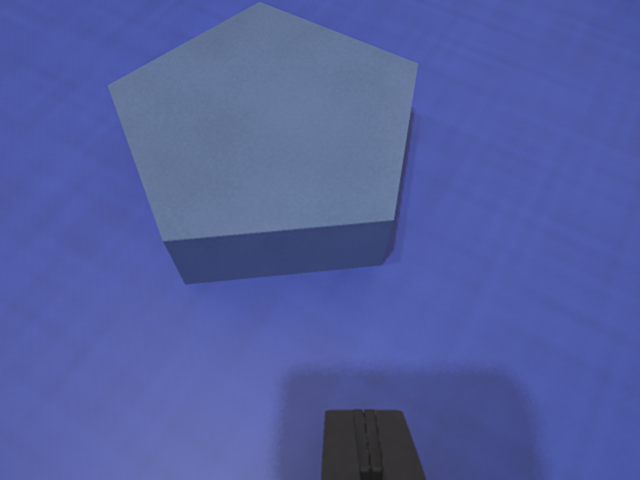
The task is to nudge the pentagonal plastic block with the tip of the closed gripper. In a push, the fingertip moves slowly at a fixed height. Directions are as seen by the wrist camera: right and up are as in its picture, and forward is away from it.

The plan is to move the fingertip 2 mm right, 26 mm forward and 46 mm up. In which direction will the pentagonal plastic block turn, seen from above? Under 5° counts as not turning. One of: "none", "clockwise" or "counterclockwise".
counterclockwise

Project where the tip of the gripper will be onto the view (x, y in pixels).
(360, 214)

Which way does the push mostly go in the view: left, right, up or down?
up

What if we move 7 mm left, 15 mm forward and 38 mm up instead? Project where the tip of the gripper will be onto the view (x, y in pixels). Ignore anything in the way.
(329, 242)

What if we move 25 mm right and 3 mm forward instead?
(471, 411)
